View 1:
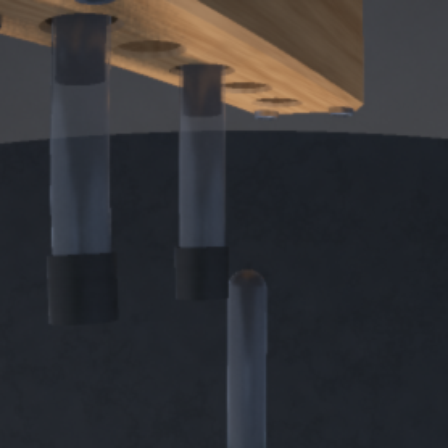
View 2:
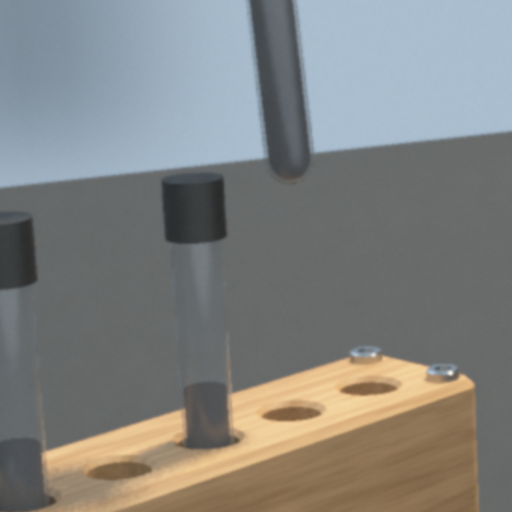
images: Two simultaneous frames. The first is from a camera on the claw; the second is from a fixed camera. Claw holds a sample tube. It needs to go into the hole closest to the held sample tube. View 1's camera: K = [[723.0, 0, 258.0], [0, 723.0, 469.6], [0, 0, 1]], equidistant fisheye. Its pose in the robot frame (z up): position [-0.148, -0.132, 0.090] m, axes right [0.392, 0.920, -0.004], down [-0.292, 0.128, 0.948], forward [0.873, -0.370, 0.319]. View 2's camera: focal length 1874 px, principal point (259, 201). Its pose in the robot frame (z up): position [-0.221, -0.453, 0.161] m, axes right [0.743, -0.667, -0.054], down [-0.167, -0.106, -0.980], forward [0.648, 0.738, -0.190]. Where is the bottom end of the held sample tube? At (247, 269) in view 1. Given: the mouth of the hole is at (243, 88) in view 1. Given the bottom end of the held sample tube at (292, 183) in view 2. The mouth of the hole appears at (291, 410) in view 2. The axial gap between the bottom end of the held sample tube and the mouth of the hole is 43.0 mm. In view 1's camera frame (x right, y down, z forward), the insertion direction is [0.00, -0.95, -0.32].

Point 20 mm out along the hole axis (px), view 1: (243, 171)
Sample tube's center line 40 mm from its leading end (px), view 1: (246, 435)
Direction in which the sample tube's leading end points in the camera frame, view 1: [0.01, -0.97, -0.25]
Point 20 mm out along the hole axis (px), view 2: (285, 307)
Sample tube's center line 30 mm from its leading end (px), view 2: (273, 22)
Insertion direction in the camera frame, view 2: [0.05, 0.98, 0.19]
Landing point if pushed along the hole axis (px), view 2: (304, 407)
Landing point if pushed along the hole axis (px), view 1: (247, 90)
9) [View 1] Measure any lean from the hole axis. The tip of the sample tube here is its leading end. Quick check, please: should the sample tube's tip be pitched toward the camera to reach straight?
Yes
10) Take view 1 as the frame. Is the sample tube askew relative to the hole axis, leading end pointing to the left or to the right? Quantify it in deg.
0 deg
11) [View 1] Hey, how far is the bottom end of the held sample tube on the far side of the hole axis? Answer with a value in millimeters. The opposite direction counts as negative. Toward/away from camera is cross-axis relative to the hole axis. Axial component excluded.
3
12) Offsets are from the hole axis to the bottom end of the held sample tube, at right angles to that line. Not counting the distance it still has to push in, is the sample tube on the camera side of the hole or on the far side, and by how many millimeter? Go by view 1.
On the far side, 3 mm.
